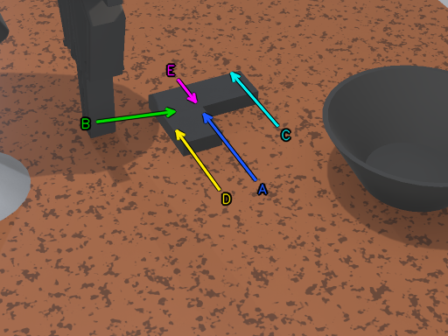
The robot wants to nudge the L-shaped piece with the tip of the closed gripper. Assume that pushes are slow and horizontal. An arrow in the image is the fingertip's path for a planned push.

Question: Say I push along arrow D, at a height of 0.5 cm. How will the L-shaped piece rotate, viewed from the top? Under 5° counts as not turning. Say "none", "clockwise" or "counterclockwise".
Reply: clockwise
